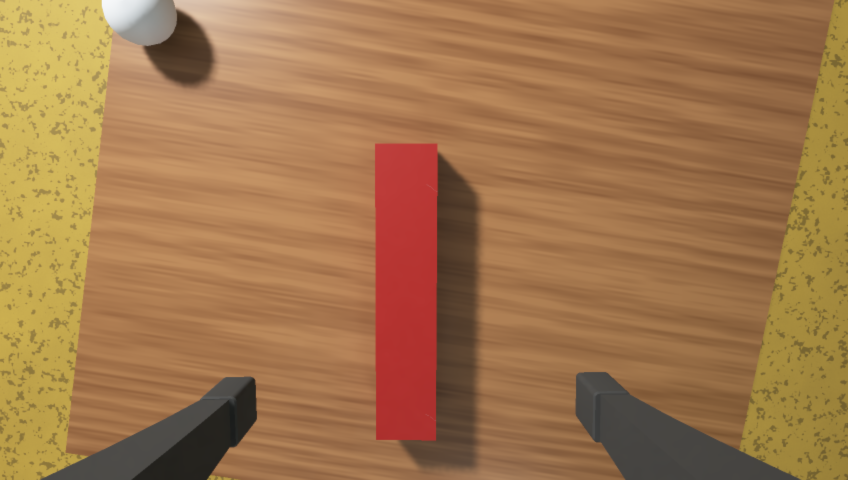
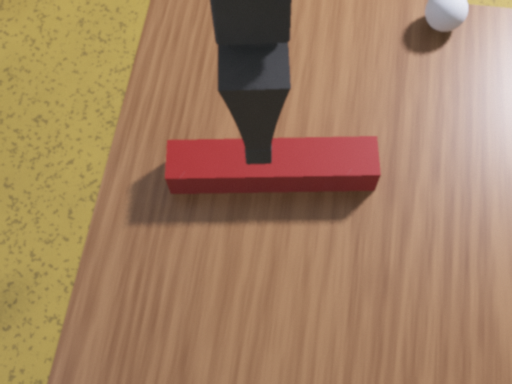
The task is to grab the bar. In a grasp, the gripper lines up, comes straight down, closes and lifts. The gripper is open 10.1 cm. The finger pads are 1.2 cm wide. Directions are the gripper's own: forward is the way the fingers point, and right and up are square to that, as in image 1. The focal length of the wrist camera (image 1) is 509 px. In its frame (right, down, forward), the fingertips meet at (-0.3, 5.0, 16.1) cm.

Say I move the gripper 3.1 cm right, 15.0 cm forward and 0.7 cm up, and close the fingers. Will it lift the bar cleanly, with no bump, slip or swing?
No

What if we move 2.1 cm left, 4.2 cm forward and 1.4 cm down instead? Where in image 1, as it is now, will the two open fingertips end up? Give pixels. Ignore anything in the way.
(239, 392) and (491, 389)

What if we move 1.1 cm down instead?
(258, 432) and (575, 427)
